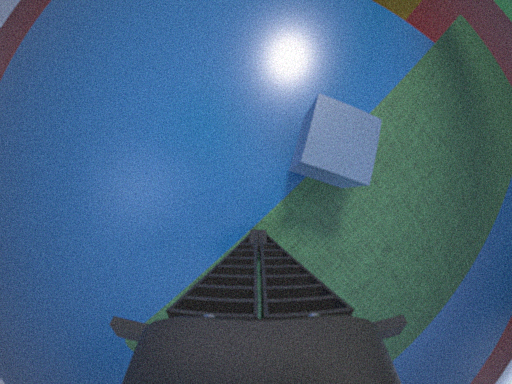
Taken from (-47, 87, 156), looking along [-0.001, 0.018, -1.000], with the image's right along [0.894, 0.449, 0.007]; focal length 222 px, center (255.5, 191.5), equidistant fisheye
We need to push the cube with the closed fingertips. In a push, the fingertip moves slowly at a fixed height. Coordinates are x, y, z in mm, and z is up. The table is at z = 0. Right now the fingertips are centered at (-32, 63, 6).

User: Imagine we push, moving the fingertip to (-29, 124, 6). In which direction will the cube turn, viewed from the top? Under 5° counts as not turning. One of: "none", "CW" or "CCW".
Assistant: CW
